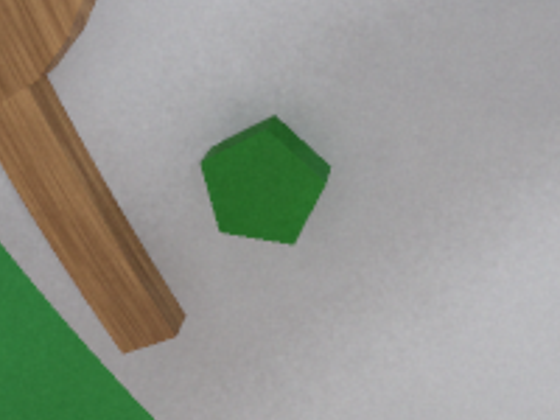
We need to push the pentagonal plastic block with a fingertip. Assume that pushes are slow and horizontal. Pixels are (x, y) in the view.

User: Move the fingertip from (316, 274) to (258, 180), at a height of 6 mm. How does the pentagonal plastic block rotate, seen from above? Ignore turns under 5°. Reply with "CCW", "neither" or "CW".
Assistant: neither
